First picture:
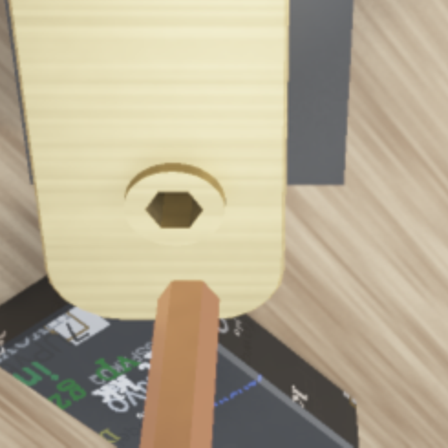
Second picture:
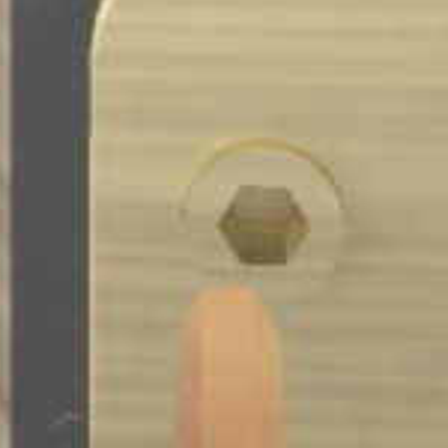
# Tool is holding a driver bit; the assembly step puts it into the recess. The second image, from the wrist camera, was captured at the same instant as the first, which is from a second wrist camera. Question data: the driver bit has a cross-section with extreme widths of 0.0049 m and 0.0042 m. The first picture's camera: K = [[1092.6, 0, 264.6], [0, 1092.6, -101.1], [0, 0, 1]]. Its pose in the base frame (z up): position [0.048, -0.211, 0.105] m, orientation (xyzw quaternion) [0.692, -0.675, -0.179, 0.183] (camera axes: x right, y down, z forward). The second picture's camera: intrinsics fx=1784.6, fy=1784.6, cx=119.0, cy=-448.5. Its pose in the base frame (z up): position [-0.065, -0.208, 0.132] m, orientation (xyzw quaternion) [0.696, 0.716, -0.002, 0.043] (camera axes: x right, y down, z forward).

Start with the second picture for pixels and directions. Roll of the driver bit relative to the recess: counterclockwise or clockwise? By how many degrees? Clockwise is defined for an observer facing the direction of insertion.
2 degrees counterclockwise

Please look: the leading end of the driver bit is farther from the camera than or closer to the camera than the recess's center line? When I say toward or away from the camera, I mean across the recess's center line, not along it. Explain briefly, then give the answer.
The second picture: leading end at (228, 328), recess at (264, 225)
The first picture: leading end at (189, 295), recess at (174, 209)
Let g be the gap along the axis, d the offset away from the second picture's camera, and s the offset to the right in the second picture
s ≈ -1.9 mm
In the second picture it looks 4.7 mm out along the axis: 0.41 g + 0.91 d + 0.02 s = 4.7
In the first picture it looks 6.4 mm out along the axis: 0.72 g - 0.69 d + 0.09 s = 6.4
Solving: g = 9.9 mm, d = 0.8 mm
Final answer: Farther
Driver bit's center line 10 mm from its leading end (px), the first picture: (178, 412)
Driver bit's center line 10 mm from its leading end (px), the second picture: (230, 437)
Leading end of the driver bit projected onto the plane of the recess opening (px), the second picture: (228, 239)
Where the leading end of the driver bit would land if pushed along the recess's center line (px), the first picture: (196, 202)

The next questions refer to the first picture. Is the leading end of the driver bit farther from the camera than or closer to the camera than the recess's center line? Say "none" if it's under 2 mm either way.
none

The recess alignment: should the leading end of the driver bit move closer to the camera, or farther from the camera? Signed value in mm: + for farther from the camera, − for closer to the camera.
1.0
